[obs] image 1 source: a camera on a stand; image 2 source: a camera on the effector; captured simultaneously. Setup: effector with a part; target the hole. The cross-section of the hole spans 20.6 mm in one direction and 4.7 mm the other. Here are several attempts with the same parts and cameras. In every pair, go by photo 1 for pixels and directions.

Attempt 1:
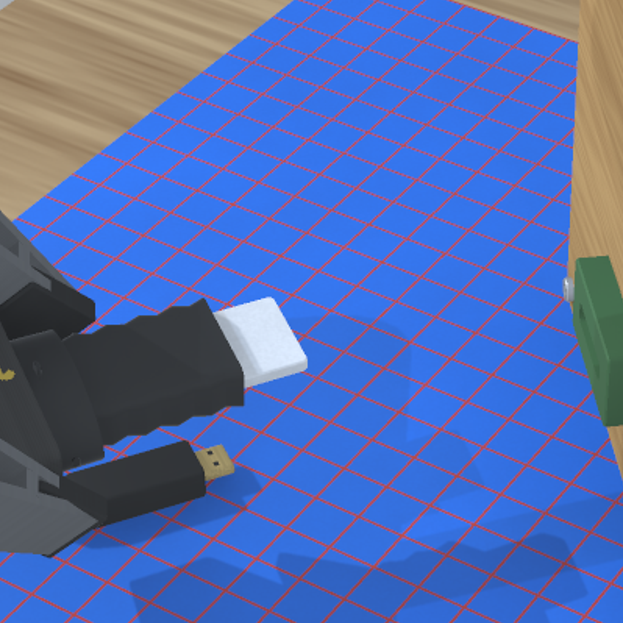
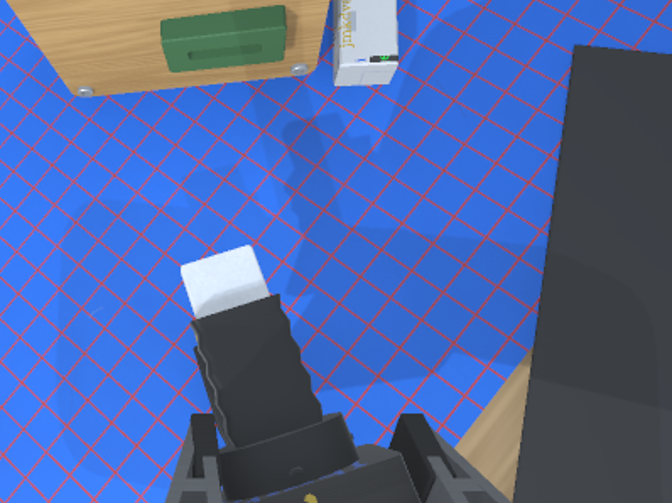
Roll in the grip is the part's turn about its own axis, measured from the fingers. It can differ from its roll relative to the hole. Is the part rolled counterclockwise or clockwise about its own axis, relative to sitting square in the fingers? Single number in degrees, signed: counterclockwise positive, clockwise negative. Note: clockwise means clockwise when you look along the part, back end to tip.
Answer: 3
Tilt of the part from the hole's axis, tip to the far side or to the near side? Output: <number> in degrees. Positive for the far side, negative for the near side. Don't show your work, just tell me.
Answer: 13
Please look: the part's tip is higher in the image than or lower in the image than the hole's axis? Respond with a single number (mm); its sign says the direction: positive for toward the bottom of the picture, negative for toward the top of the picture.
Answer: -7
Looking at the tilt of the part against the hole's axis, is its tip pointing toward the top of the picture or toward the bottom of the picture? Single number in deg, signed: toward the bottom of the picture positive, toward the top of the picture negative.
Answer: -11
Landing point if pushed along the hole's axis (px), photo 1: (586, 306)
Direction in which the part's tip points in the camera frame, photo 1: [0.91, -0.27, 0.32]
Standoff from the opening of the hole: 59 mm

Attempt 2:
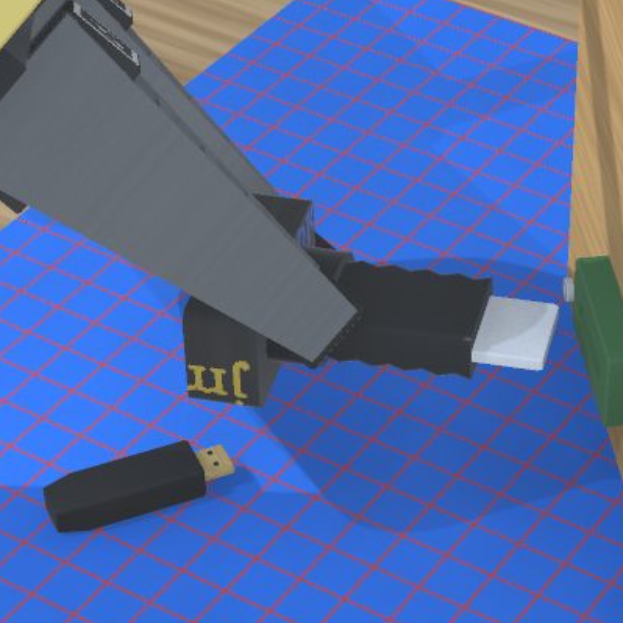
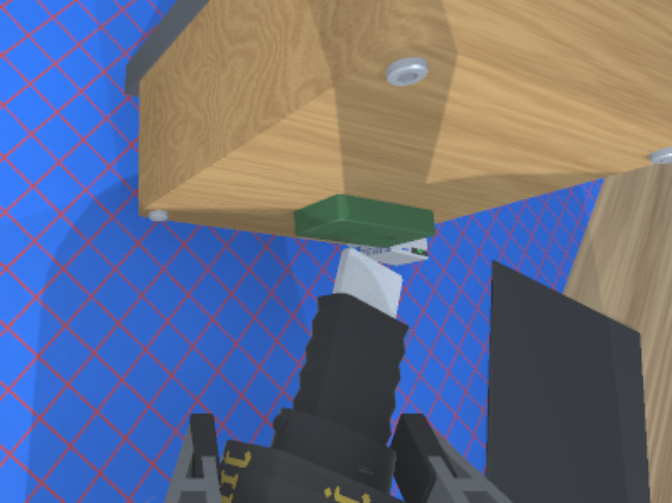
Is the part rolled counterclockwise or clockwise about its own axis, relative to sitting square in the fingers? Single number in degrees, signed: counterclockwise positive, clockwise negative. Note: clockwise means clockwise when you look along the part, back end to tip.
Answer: -25
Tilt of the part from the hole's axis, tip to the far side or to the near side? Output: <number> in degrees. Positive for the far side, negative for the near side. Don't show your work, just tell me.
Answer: -16
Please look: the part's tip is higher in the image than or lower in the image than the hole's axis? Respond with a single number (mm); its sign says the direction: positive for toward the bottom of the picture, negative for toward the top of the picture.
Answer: -1
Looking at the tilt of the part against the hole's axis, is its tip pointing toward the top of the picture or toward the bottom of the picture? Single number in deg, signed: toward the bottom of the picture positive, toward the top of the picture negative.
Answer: 13
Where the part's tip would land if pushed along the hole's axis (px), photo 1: (589, 334)
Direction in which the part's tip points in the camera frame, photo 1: [0.98, 0.13, -0.17]
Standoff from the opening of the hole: 8 mm

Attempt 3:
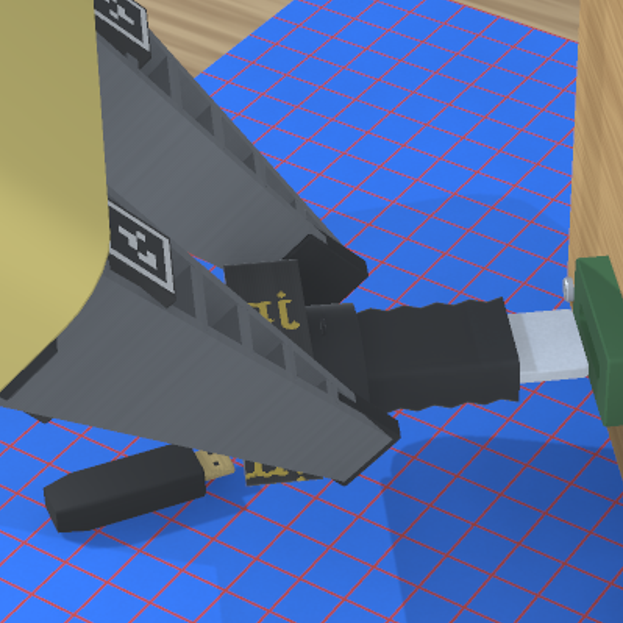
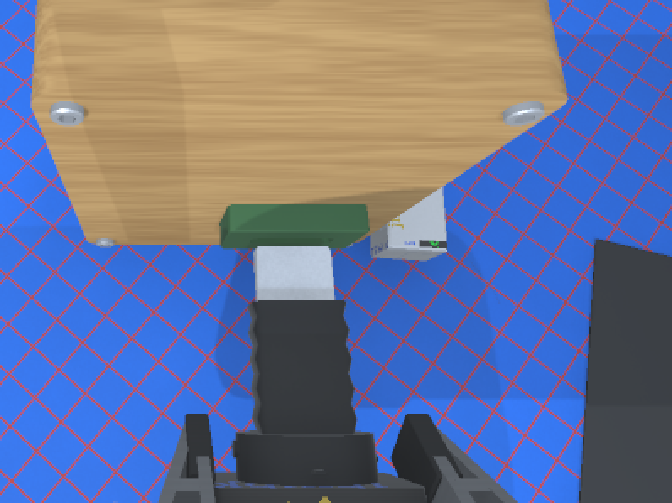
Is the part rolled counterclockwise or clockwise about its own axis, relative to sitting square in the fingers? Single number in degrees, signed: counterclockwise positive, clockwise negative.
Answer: 0
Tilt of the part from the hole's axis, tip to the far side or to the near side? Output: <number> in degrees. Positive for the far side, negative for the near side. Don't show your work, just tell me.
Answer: 0
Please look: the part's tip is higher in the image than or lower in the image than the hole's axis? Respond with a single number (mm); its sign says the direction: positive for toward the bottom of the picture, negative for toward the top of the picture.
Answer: 0
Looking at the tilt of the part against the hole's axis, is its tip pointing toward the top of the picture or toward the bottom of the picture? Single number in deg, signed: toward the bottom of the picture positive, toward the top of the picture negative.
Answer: 0
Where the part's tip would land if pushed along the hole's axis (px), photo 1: (589, 341)
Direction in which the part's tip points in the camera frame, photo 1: [0.99, -0.09, 0.11]
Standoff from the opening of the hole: 2 mm

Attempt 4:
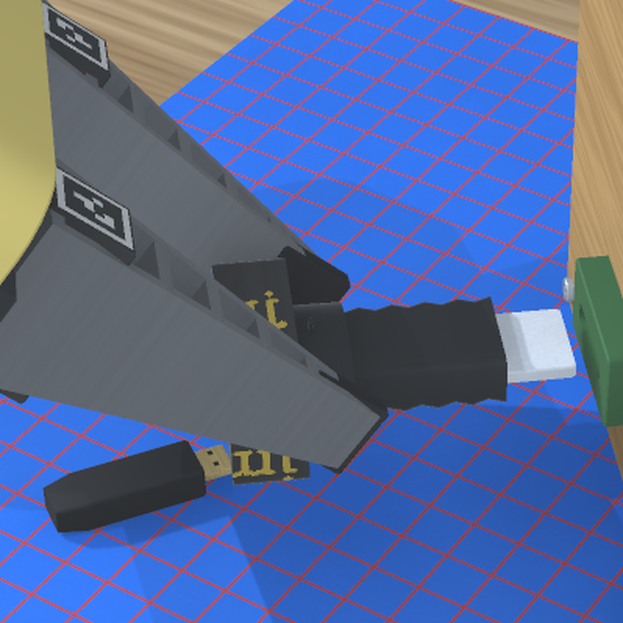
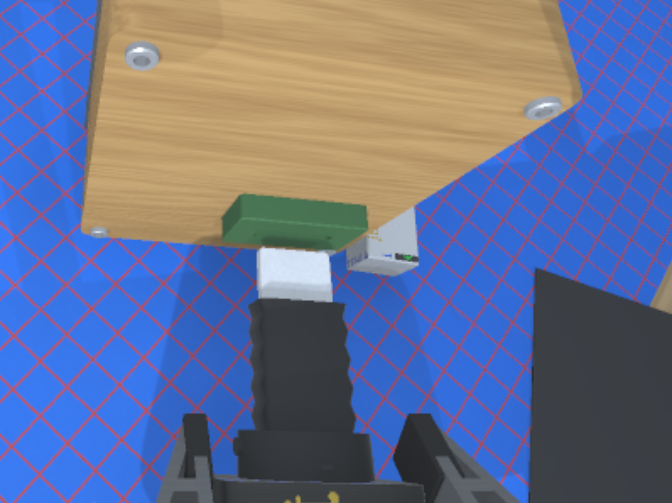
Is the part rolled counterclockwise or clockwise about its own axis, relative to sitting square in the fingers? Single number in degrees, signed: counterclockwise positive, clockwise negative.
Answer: -9
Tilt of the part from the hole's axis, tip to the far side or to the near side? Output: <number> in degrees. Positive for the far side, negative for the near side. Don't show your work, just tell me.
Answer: 0
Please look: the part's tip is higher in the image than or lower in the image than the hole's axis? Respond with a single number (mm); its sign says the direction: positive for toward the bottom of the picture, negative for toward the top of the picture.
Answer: 0
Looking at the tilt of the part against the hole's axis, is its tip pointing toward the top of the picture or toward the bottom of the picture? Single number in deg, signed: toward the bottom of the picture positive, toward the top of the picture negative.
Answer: 0
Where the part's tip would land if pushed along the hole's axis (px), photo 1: (589, 340)
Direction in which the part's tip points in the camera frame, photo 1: [0.99, -0.09, 0.11]
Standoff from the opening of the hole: 4 mm

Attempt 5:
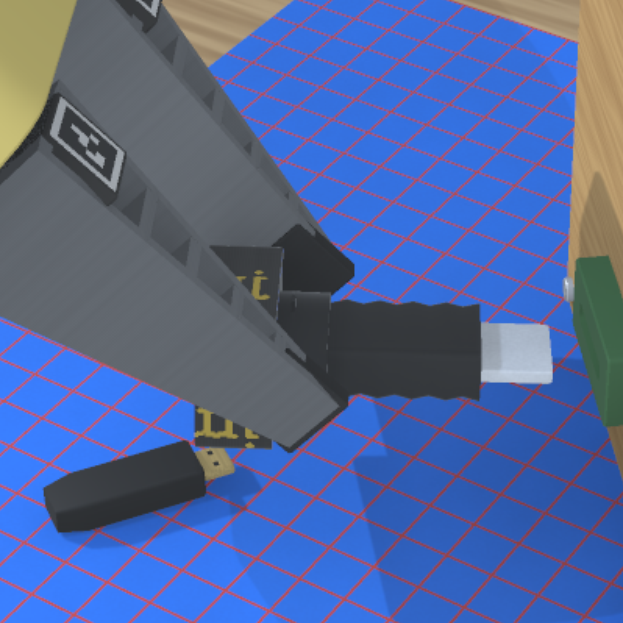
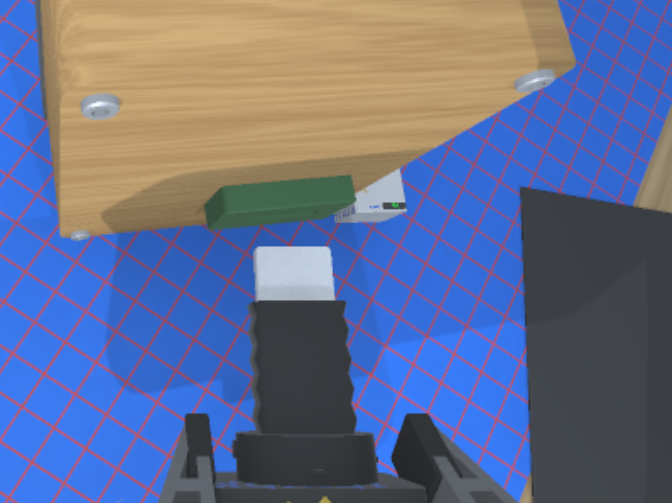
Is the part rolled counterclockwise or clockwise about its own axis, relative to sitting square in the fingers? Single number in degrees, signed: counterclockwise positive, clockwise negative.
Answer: 0
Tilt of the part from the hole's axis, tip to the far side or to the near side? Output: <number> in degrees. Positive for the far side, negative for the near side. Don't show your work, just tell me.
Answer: -5
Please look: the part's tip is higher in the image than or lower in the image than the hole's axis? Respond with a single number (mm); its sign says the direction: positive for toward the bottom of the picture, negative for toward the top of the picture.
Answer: 2
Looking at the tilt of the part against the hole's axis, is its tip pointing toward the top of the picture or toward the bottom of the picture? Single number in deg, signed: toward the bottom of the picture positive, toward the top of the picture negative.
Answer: 7
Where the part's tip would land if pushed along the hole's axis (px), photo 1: (590, 350)
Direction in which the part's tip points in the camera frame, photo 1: [1.00, 0.03, 0.02]
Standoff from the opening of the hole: 8 mm

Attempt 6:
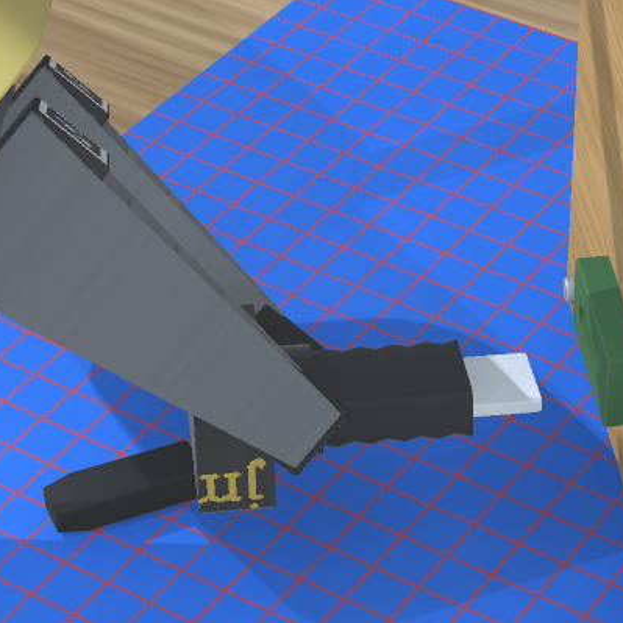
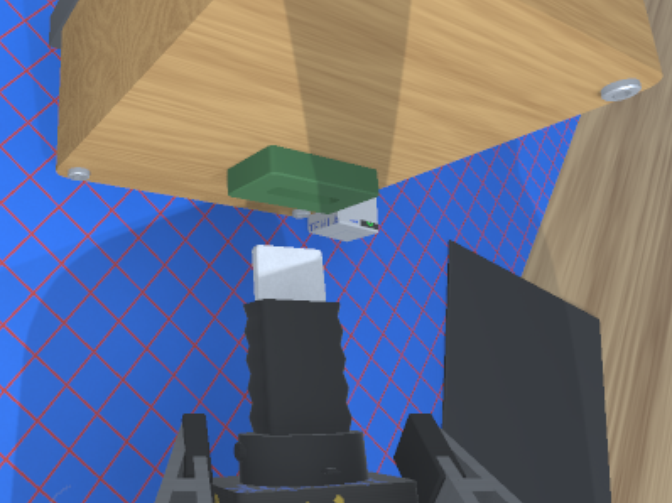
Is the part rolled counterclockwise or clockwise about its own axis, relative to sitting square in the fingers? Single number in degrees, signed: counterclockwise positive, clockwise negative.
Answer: -18
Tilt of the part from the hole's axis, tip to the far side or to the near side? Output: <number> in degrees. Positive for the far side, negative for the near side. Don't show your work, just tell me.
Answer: 1
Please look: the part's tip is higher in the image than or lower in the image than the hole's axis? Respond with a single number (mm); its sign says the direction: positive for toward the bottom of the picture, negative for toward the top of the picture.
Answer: 7
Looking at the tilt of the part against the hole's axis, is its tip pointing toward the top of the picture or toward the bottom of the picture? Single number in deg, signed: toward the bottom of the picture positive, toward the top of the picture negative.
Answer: 1
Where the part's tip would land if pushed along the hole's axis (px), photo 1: (588, 376)
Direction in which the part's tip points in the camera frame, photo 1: [0.99, -0.08, 0.12]
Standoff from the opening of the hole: 11 mm
